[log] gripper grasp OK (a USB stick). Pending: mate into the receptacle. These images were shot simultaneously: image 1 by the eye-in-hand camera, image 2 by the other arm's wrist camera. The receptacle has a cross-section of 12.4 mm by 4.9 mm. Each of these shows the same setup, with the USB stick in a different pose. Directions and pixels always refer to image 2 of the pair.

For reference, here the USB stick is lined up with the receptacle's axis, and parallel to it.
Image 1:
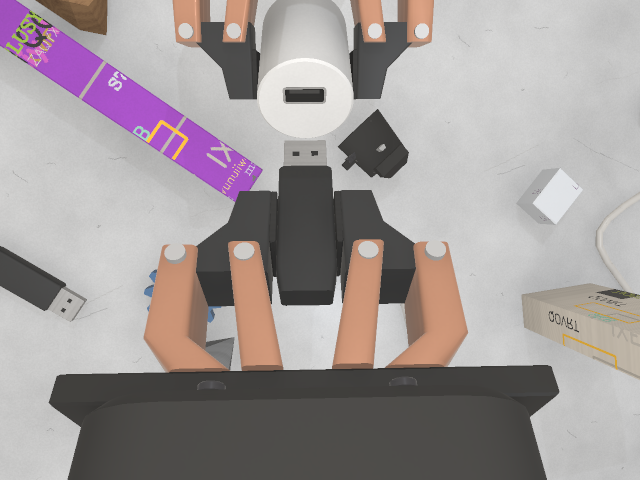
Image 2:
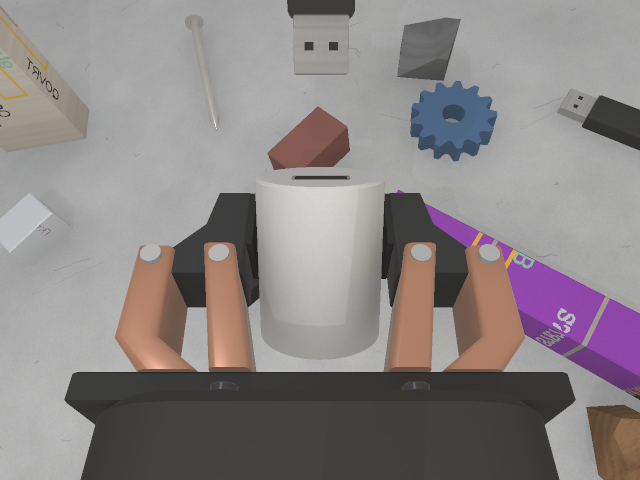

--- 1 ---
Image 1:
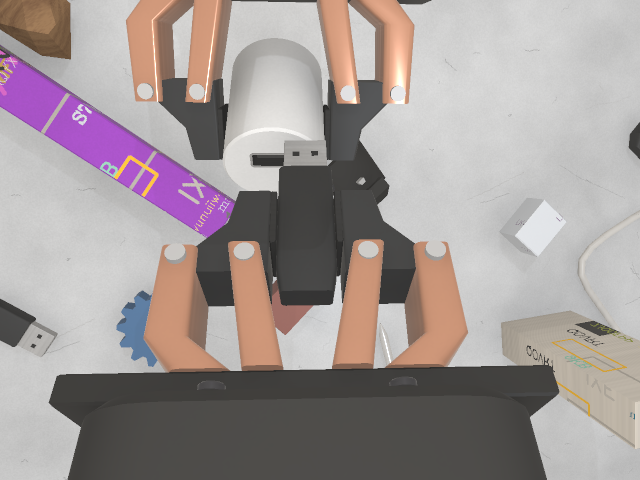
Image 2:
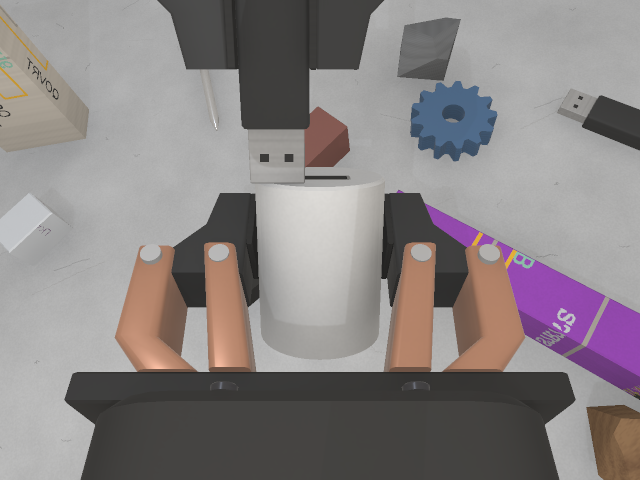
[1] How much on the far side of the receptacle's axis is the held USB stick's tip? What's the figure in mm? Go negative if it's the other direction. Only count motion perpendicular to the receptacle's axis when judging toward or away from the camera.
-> -6

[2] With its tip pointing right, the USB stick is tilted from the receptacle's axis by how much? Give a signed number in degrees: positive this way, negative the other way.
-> 0

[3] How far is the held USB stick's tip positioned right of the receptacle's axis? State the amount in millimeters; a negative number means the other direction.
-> -10

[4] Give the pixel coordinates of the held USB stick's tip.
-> (278, 181)

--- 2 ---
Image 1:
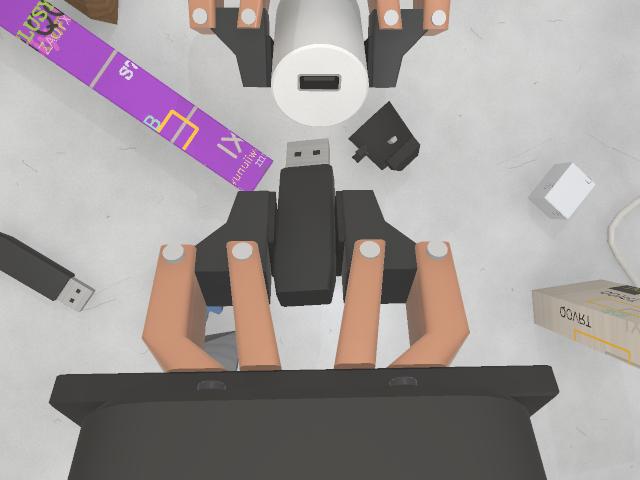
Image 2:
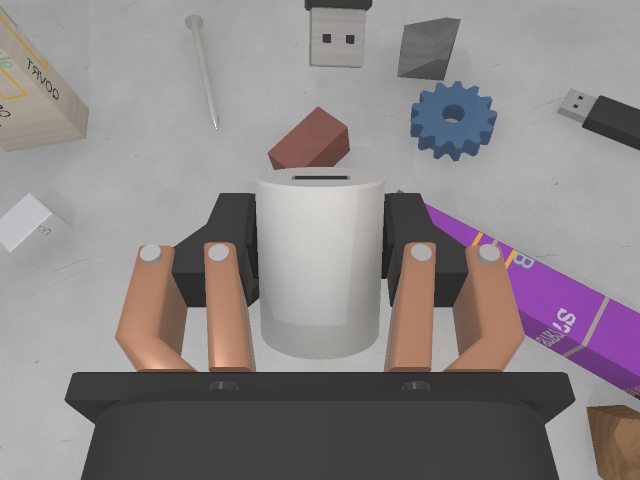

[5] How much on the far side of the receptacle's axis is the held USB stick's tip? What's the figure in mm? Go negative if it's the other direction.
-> 3

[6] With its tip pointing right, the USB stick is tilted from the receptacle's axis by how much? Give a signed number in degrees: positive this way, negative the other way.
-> -1

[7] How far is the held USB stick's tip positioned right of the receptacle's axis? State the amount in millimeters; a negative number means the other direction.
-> 3

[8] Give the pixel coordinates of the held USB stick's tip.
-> (335, 66)

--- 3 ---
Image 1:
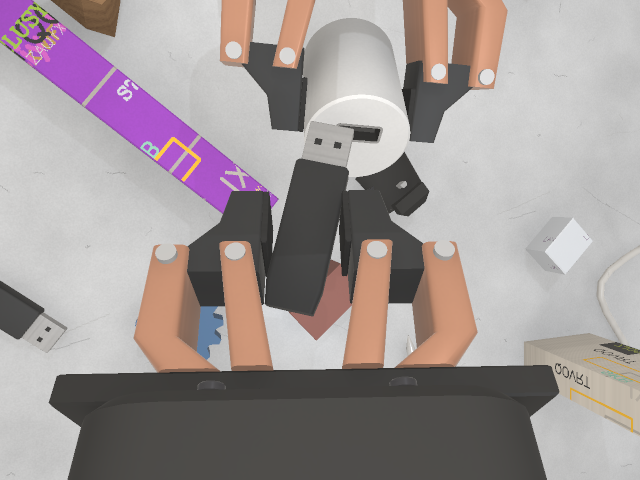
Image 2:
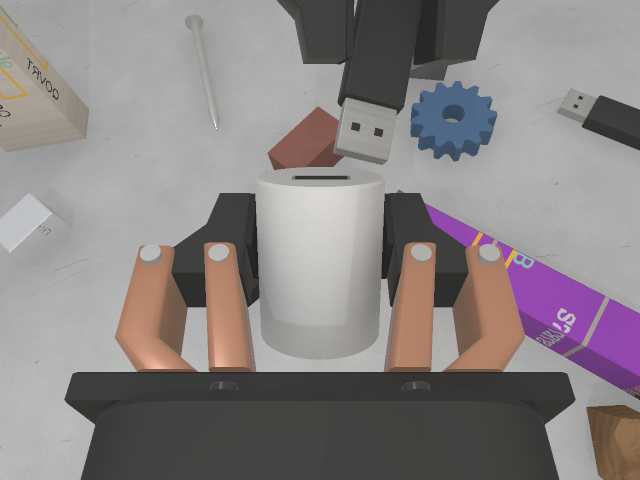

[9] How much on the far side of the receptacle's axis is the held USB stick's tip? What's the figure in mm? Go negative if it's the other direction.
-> -5

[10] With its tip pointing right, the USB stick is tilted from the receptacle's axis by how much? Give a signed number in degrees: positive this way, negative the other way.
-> -10

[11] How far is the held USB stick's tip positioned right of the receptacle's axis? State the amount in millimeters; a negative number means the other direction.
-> 9

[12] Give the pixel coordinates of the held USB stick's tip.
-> (360, 156)
